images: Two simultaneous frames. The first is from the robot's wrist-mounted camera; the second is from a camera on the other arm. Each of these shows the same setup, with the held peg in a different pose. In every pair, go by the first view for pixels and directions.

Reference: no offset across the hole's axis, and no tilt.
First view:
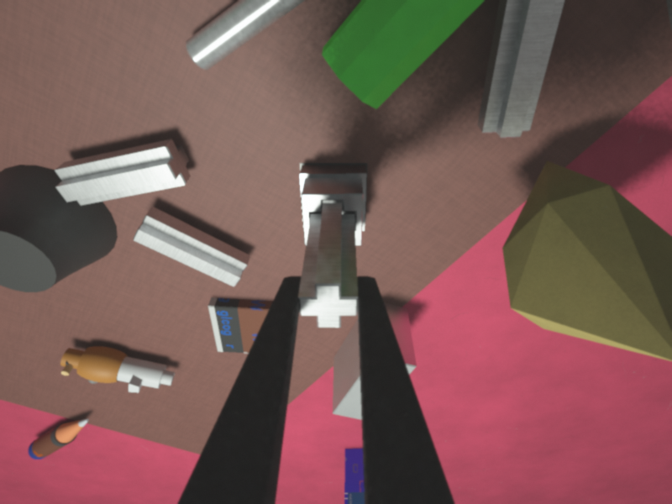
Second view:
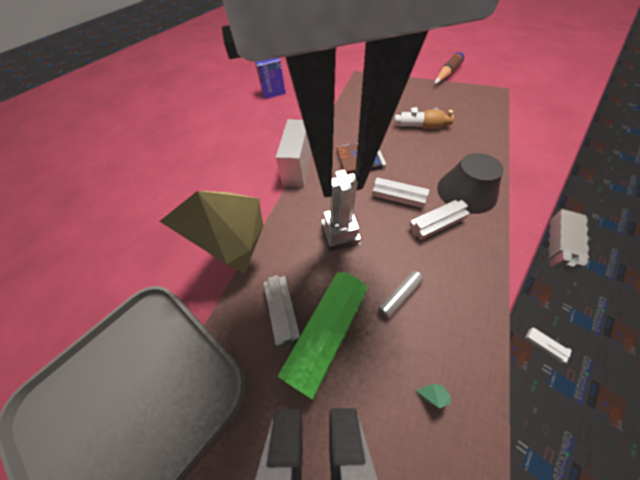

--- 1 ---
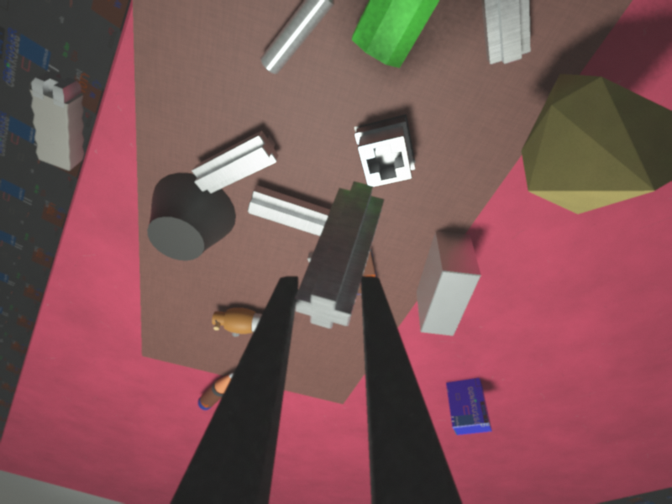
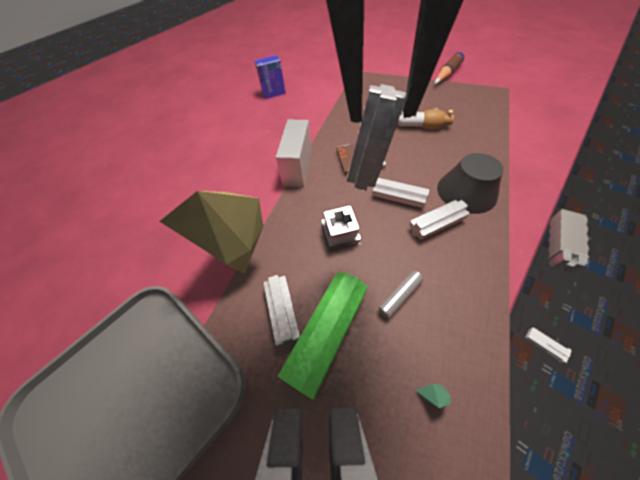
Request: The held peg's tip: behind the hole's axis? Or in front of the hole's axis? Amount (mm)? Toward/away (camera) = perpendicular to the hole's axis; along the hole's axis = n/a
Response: 13.1 mm in front

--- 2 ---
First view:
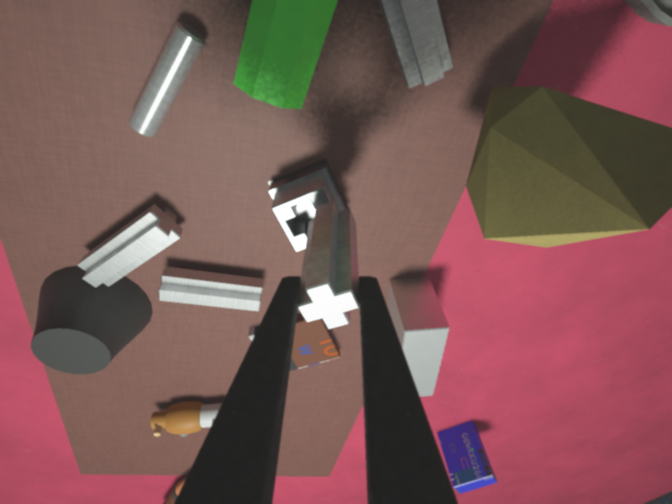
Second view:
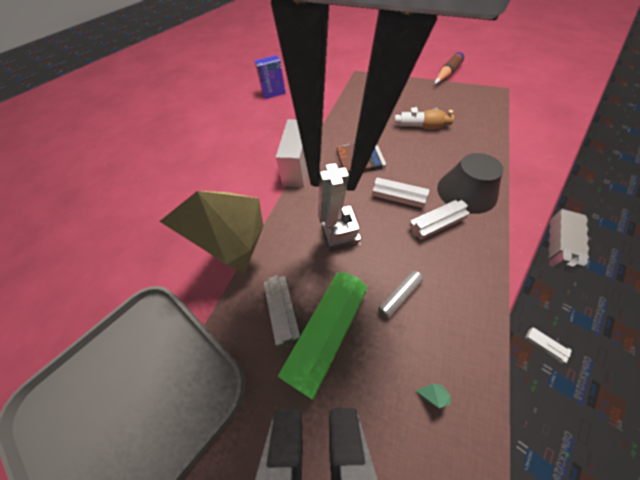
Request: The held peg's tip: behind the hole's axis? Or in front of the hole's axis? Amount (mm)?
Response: 4.8 mm in front
